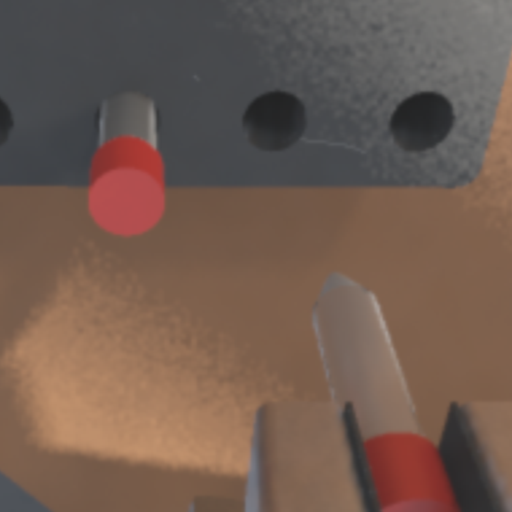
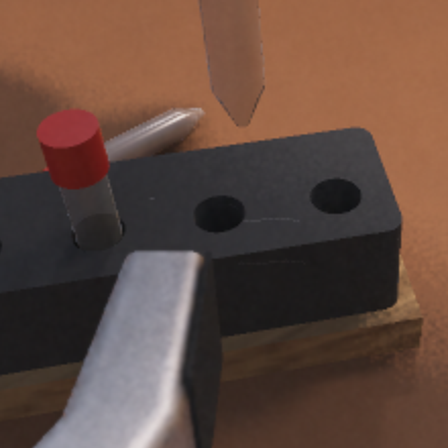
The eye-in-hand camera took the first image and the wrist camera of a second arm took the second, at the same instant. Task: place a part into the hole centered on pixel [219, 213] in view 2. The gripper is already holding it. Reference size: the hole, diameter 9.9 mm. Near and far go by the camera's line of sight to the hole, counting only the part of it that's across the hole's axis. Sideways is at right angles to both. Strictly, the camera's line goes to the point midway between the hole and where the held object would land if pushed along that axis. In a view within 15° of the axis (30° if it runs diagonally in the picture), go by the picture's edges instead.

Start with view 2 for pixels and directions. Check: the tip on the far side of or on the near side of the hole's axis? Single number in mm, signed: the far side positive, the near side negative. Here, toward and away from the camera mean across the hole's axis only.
-9.3

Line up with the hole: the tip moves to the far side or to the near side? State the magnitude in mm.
9.3 mm to the far side

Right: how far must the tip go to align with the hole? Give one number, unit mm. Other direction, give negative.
-5.9

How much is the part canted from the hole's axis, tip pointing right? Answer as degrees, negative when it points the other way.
0
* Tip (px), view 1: [334, 278]
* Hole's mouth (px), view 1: [274, 121]
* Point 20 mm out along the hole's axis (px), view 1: [292, 185]
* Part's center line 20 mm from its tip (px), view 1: [363, 374]
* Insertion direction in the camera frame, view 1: [0.00, -0.62, 0.78]
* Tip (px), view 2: [242, 123]
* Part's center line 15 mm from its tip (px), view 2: [233, 42]
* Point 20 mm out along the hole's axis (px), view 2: [206, 131]
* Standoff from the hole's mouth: 28.2 mm
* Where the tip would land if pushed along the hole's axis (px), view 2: [256, 245]
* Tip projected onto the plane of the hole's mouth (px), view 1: [304, 178]
